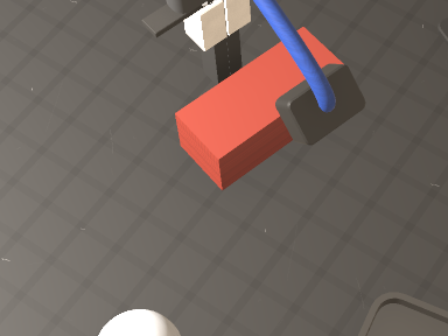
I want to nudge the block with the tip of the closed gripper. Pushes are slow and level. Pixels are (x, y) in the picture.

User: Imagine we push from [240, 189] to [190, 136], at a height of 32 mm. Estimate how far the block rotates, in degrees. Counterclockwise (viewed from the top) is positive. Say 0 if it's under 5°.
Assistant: -32
